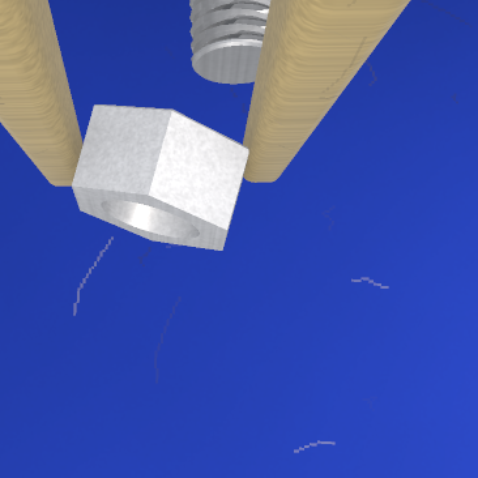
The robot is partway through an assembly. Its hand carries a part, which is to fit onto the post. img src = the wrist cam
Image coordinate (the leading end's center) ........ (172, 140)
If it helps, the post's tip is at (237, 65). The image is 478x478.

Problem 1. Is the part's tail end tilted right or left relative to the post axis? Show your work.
Leading end at (172, 140)
10 mm back along its center line: (150, 218)
If it were straight, that would be at (174, 220)
The difference has a component of 23.6 px left
At about 8.04 px/mm, that's 23.6 / 8.04 = 2.9 mm
Its tail end leans asin(2.9 / 10) = 17° that way, so its leading end points right
Answer: left
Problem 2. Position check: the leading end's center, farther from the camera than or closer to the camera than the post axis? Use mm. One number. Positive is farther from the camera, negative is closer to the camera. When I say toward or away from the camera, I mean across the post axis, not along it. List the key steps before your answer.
Leading end at (172, 140), post at (237, 65)
Gap along the axis ≈ 10.3 mm
Pushed straight on, it lands at (170, 59)
Its miss has a component of 8.7 px closer to the camera
Scale that way ≈ 3.6 px/mm
Offset = 8.7 / 3.6 = 2.4 mm
Answer: -2.4
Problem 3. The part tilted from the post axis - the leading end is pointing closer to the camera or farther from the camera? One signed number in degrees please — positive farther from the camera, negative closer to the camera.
-2
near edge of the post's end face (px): (238, 44)
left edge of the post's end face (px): (192, 67)
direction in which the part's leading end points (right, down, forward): [0.27, -0.96, -0.01]
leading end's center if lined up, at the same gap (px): (239, 145)
